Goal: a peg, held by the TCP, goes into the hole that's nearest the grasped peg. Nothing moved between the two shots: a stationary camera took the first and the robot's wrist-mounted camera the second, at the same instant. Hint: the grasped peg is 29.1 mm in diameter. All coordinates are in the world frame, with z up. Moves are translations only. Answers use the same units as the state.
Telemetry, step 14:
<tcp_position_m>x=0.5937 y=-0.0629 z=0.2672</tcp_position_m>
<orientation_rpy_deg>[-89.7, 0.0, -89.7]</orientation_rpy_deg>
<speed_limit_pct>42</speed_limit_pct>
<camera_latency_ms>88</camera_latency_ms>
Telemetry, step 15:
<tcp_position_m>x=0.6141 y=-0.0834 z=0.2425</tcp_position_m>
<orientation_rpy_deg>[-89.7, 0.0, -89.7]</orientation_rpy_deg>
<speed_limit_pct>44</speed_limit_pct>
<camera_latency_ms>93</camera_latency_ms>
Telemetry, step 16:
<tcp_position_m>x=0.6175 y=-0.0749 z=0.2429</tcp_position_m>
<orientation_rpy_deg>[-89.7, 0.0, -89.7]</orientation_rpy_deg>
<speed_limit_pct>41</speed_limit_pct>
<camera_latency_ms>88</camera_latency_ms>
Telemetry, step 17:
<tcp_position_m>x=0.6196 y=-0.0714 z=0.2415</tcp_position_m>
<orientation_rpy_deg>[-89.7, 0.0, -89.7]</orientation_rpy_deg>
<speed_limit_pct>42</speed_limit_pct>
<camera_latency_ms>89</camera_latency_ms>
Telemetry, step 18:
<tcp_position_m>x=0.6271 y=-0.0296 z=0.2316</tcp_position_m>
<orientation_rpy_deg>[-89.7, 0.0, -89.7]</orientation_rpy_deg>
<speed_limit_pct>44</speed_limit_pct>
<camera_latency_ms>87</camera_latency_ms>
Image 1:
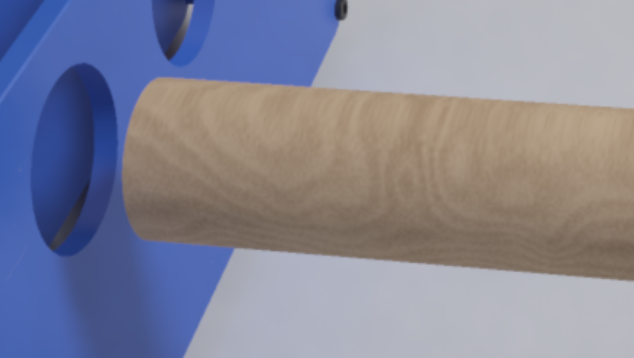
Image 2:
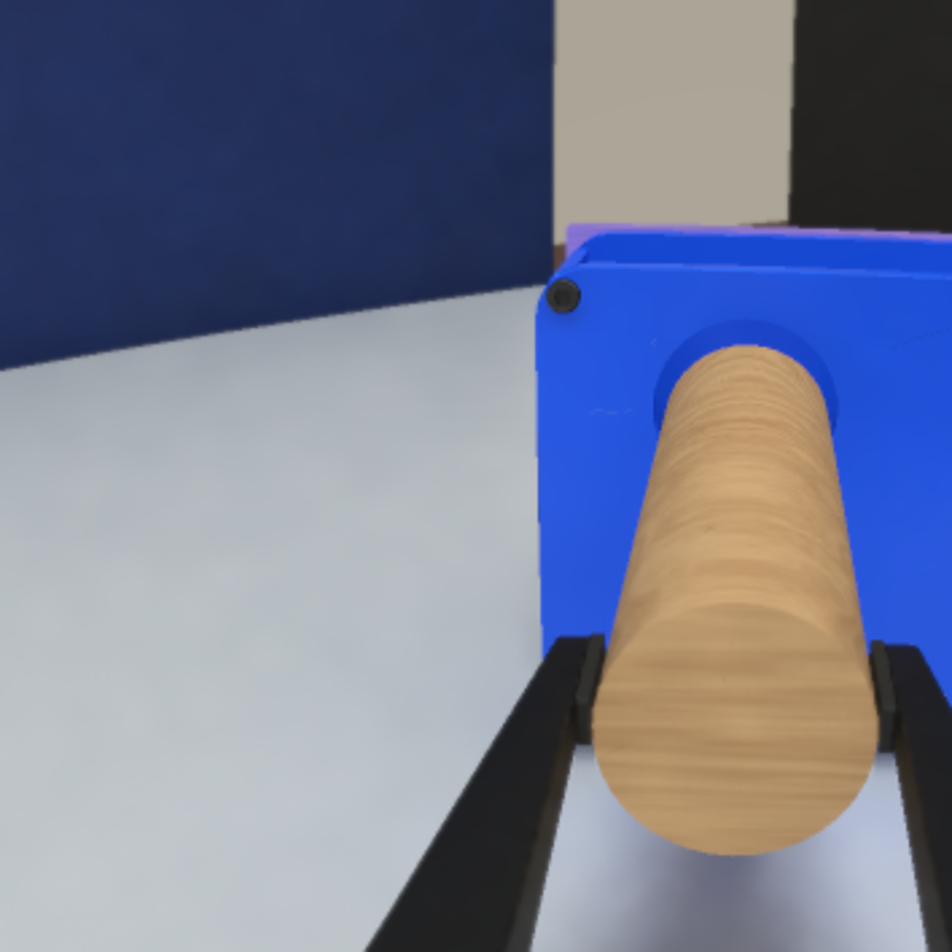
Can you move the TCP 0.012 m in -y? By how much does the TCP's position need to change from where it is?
x=0.0000 y=-0.0120 z=0.0000
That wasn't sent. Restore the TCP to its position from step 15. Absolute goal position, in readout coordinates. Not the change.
x=0.6141 y=-0.0834 z=0.2425
